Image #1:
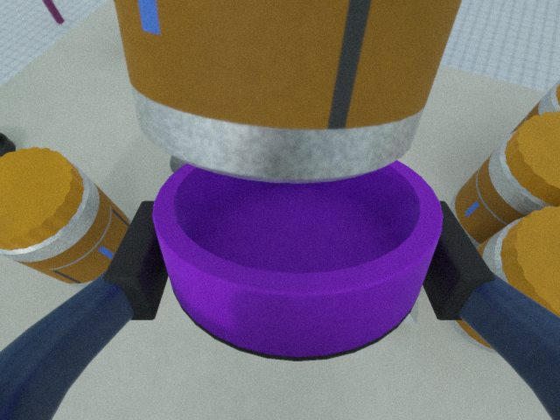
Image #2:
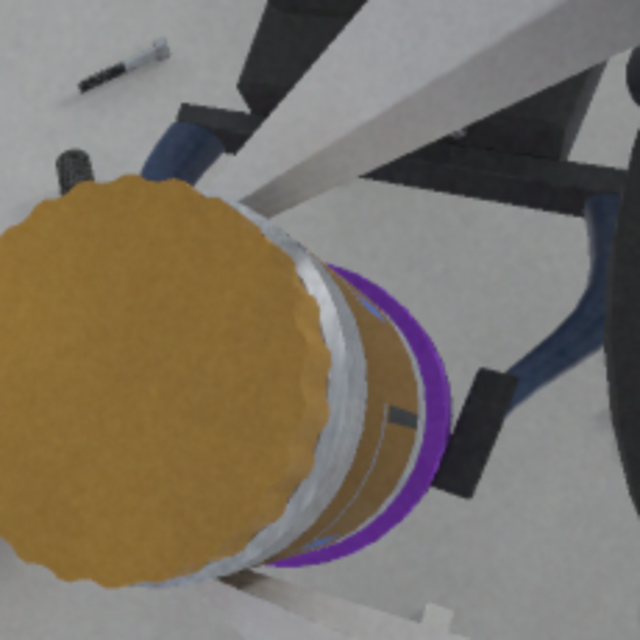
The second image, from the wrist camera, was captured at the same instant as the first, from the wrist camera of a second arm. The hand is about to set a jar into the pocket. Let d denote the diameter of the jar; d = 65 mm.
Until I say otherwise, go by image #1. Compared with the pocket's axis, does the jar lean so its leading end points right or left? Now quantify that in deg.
5° left
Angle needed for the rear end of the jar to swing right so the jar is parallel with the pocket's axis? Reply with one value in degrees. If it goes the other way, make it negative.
-5
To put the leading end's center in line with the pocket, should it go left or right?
Right
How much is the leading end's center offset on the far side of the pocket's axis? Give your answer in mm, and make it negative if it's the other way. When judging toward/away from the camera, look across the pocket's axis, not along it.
-1.8
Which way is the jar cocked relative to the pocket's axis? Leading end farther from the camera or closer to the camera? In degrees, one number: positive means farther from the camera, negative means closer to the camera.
+2
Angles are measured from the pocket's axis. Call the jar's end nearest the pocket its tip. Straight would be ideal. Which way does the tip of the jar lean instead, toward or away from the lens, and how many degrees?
Away from the lens, 2°
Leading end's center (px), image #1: [276, 119]
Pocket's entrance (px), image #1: [294, 187]
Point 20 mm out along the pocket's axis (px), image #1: [296, 120]
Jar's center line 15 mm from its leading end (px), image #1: [281, 54]
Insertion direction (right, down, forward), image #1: [0.01, 0.82, 0.57]
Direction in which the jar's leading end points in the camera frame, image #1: [-0.07, 0.80, 0.59]
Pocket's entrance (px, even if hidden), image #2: [272, 413]
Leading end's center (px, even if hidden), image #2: [273, 413]
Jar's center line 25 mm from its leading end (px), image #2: [235, 406]
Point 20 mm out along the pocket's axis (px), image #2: [251, 413]
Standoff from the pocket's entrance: 20.9 mm
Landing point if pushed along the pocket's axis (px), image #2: [293, 413]
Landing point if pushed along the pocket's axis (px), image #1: [277, 190]
